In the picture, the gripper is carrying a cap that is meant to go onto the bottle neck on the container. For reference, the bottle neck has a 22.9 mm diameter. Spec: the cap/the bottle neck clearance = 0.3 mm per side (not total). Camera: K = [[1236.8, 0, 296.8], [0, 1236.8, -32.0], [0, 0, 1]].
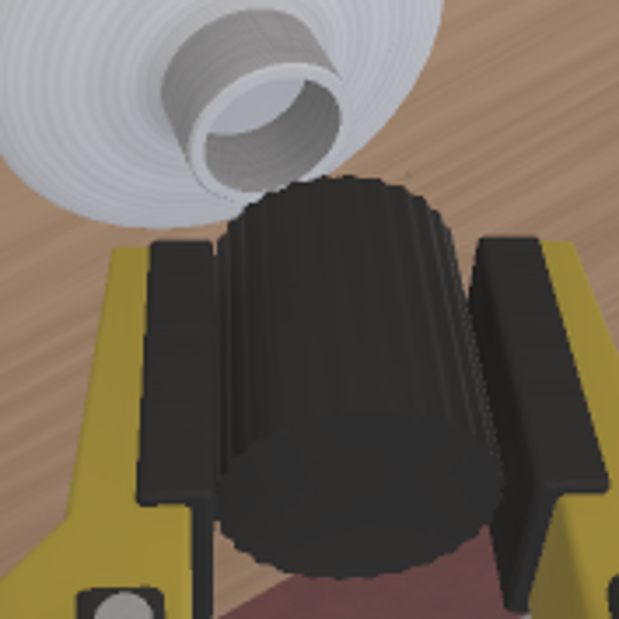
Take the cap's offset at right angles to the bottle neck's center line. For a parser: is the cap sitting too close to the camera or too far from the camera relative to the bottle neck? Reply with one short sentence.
It is too far from the camera.
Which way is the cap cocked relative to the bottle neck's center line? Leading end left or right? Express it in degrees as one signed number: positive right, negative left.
16
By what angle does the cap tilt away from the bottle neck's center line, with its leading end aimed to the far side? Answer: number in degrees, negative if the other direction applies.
6
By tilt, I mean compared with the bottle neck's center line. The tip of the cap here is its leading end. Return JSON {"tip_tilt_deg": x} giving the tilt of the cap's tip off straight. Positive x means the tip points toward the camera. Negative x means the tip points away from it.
{"tip_tilt_deg": -6}
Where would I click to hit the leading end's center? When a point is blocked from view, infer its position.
x=333, y=263
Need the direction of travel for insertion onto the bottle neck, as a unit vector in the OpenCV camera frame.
[-0.35, -0.53, 0.77]
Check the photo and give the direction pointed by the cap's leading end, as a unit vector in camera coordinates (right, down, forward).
[-0.06, -0.57, 0.82]
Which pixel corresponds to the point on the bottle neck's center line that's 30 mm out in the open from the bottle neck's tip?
x=366, y=309
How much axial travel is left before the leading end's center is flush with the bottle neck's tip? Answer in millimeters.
21 mm
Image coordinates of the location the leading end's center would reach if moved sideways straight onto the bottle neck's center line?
x=334, y=250
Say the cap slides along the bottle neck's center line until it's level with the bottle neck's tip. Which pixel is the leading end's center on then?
x=273, y=149
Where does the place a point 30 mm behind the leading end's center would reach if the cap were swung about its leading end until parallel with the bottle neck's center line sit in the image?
x=448, y=481
